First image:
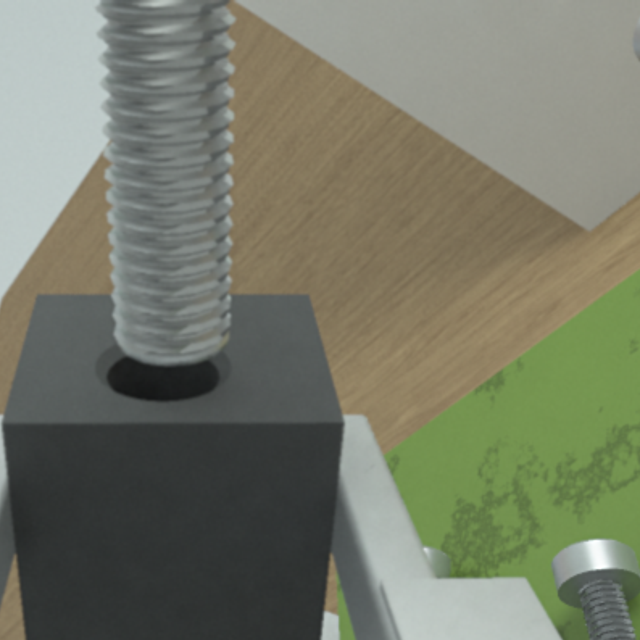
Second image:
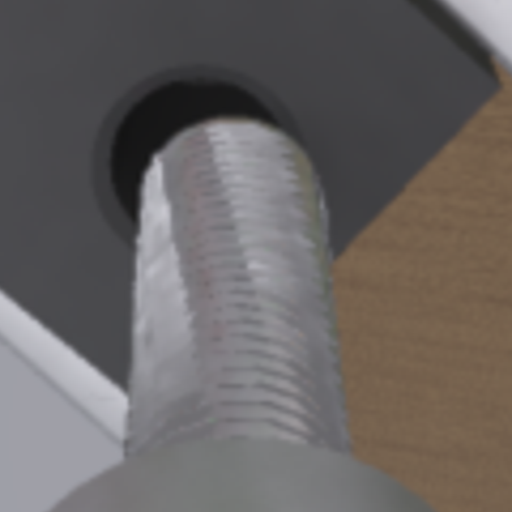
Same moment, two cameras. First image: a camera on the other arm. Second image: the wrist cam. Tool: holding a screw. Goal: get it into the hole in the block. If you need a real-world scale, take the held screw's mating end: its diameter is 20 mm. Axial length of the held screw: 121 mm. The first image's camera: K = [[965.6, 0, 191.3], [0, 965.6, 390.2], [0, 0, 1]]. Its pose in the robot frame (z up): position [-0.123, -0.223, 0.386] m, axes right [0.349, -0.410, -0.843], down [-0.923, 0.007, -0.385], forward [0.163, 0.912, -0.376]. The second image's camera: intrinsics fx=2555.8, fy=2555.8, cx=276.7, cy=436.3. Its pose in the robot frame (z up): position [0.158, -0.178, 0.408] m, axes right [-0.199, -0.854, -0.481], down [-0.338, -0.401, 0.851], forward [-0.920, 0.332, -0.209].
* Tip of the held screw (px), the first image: x=172, y=339
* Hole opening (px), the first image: x=163, y=366
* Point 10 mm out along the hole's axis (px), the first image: x=162, y=315
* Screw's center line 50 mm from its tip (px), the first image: x=165, y=33
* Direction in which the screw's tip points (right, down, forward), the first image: [0.01, 0.85, 0.53]
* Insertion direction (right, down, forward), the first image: [-0.01, 0.86, 0.52]
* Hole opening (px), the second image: x=199, y=170
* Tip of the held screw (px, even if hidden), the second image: x=233, y=199
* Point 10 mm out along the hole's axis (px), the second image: x=198, y=198
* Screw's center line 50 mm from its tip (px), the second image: x=236, y=381
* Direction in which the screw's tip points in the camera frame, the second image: [-0.02, -0.42, 0.91]
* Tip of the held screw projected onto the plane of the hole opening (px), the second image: x=232, y=179
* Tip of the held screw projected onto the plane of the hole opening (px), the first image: x=172, y=376

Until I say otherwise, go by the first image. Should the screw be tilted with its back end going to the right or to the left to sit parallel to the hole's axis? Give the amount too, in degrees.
Right, 1°

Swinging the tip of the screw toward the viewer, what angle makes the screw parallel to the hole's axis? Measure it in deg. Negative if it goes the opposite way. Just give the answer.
+1

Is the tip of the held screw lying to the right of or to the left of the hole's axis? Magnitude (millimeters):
Right, 1.7 mm

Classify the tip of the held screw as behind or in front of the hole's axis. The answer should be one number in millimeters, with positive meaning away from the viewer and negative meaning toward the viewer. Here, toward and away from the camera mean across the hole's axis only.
-3.5
